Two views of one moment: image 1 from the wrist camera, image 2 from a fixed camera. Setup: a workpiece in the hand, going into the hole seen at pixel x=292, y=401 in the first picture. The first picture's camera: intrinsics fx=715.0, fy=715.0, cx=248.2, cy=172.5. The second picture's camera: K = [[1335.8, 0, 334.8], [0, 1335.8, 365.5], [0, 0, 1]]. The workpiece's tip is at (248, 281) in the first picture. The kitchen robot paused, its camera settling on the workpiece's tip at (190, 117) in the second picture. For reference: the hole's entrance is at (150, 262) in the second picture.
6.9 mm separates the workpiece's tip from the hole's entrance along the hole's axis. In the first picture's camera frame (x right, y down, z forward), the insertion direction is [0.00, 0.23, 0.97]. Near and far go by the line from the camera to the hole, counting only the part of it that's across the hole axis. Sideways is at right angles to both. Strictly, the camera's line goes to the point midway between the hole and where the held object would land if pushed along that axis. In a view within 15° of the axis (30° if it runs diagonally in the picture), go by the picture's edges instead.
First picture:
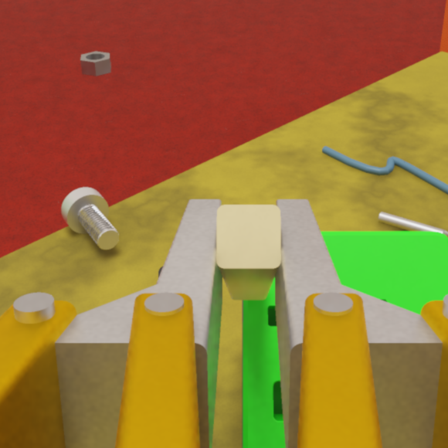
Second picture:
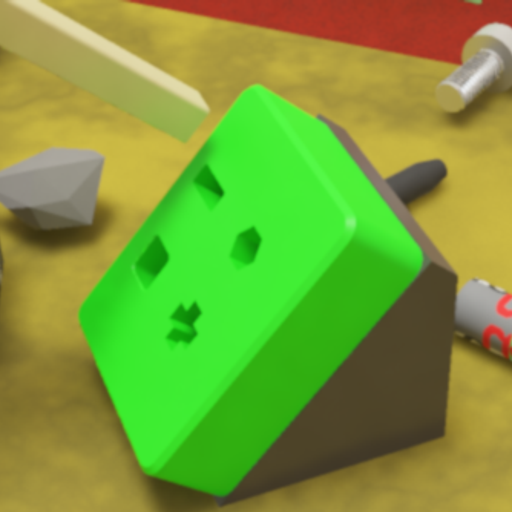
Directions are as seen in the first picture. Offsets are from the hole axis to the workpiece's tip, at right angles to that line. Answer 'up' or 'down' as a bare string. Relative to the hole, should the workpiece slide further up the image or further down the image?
down

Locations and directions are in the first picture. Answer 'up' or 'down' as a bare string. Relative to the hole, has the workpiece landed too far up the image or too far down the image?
up
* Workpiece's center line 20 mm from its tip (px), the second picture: (117, 77)
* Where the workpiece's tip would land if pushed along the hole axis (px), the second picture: (214, 130)
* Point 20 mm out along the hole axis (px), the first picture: (296, 408)
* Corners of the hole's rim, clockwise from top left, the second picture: (156, 233), (170, 258), (144, 291), (131, 266)
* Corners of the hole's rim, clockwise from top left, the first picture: (273, 381), (310, 381), (311, 421), (273, 421)
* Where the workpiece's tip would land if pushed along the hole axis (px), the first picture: (248, 283)
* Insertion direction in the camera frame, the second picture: [0.68, 0.29, 0.67]
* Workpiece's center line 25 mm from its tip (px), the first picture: (248, 272)
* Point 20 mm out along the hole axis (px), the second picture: (77, 229)
